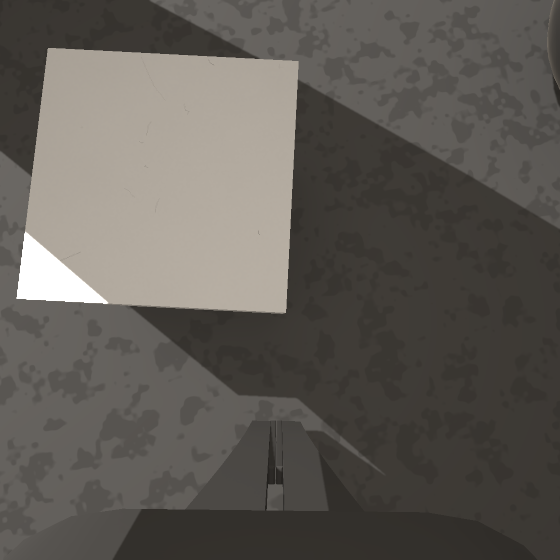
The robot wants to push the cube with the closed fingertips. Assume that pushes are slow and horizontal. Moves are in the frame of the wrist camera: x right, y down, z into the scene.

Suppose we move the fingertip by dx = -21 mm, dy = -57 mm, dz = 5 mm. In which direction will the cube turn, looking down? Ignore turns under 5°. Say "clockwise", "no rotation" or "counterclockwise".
no rotation
